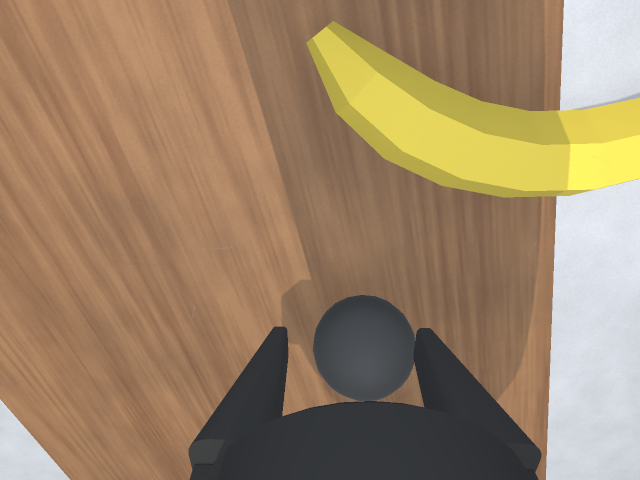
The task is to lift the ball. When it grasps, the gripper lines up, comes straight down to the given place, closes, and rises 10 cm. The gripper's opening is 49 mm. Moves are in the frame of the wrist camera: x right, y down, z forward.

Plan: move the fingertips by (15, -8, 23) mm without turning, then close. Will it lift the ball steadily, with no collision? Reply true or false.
false
